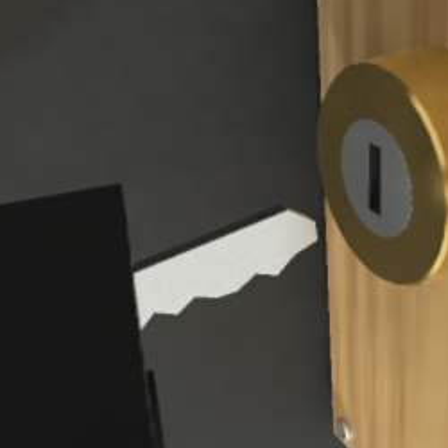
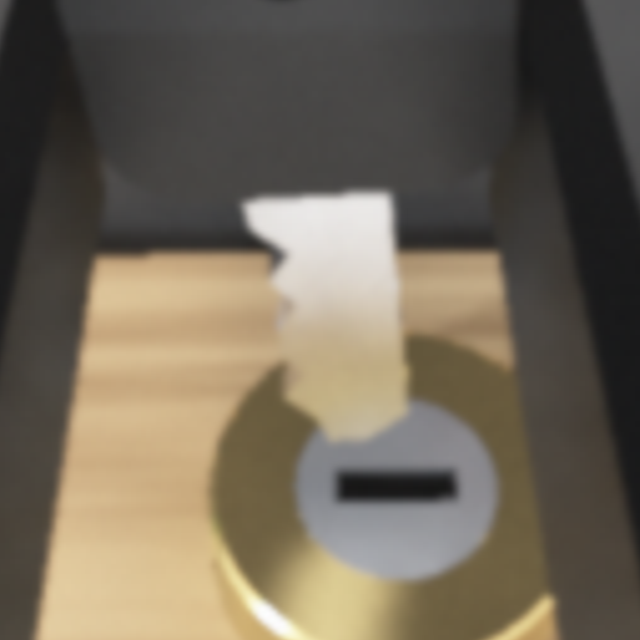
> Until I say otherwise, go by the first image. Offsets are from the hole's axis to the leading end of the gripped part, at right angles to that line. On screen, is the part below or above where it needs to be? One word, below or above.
below
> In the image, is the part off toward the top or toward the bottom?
Bottom
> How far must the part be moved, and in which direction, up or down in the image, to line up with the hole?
3.1 mm up
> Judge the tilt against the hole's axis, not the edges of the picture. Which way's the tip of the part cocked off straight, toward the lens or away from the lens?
Toward
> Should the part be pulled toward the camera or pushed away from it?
pulled
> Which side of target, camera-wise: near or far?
Far.
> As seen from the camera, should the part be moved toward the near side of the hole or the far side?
near
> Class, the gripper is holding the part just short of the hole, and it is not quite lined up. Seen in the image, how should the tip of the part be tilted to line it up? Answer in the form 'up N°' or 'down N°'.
down 5°
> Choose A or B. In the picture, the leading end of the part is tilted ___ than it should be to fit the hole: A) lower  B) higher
B
